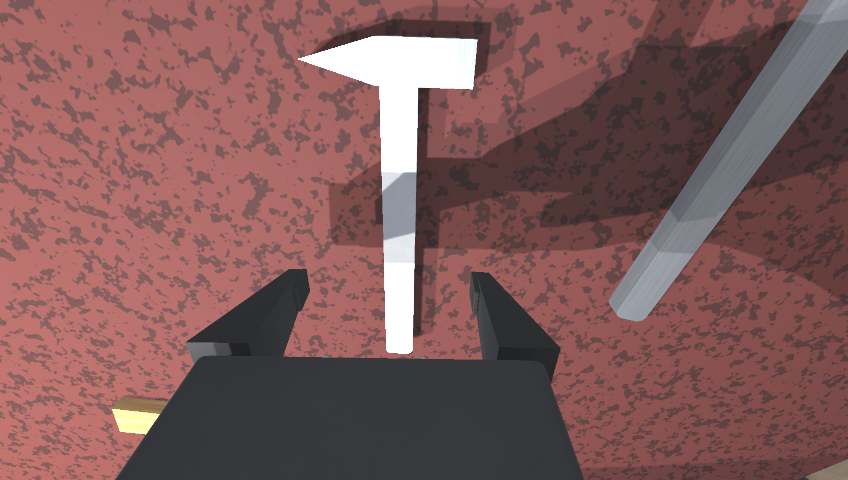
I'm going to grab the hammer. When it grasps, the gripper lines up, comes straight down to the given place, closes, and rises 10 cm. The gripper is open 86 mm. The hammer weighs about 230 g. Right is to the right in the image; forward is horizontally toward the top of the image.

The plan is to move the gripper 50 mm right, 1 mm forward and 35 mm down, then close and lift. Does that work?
No
